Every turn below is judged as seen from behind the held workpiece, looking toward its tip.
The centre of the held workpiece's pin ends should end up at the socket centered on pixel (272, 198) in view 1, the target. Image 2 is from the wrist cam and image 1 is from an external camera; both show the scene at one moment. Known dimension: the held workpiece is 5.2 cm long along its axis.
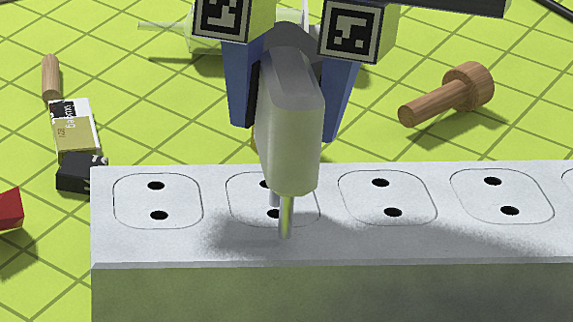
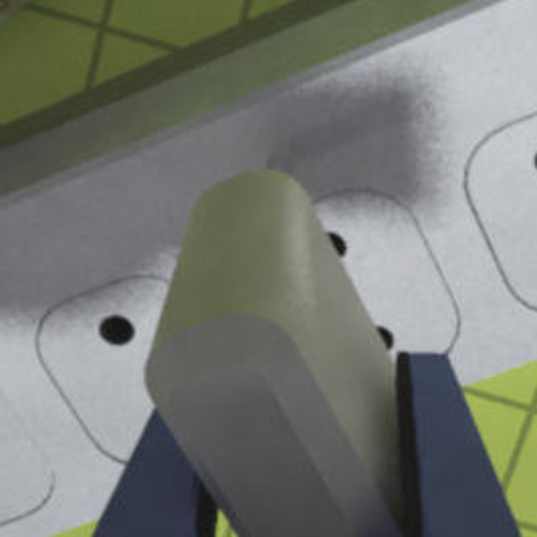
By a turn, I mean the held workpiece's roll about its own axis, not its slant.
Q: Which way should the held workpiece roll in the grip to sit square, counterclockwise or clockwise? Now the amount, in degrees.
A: 24° clockwise
